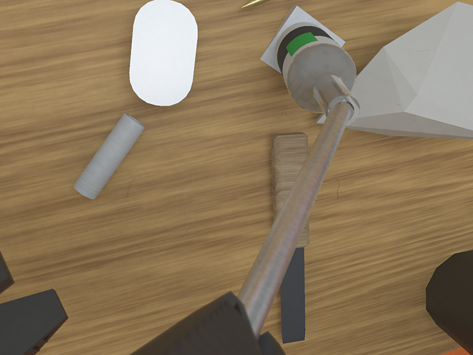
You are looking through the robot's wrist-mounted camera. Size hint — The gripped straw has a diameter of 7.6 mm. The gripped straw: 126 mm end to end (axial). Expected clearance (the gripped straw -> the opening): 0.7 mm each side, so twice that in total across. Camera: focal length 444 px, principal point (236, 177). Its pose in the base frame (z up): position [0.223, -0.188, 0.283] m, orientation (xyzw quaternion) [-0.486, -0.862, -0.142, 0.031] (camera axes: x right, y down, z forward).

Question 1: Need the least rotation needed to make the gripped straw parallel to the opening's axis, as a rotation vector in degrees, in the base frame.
[-14, -18, 5]
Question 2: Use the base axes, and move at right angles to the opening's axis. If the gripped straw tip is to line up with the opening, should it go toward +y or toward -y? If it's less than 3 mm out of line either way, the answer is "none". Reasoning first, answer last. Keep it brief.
Move to the right ≈ 4.4 mm, along [-0.53, 0.83, 0.18]
Move toward the bottom of the picture ≈ 4.2 mm, along [0.79, 0.56, -0.26]
y: 4.4 × 0.83 + 4.2 × 0.56 = 6.0 mm
So: +y
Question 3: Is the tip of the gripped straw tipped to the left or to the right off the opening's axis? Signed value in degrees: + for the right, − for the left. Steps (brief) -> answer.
Tip at (340, 112)
50 mm back along its center line: (307, 184)
If it were straight, that would be at (380, 174)
The difference has a component of 67.6 px to the left
At about 3.52 px/mm, that's 67.6 / 3.52 = 19.2 mm
Its rear end leans asin(19.2 / 50) = 23° that way, so its tip points to the right
So: 23
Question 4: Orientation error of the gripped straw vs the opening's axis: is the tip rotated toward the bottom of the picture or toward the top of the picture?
up
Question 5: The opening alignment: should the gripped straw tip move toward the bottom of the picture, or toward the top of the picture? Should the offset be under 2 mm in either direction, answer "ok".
down
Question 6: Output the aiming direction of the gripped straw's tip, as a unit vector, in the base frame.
[-0.58, 0.26, -0.77]
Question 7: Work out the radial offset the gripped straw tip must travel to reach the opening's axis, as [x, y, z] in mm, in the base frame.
[1.0, 6.0, -0.3]
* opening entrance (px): (343, 111)
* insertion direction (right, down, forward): [-0.02, -0.47, 0.88]
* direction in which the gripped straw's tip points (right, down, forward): [0.37, -0.53, 0.76]
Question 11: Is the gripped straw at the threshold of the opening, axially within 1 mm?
no
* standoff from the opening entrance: 12.4 mm
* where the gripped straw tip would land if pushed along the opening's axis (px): (333, 101)
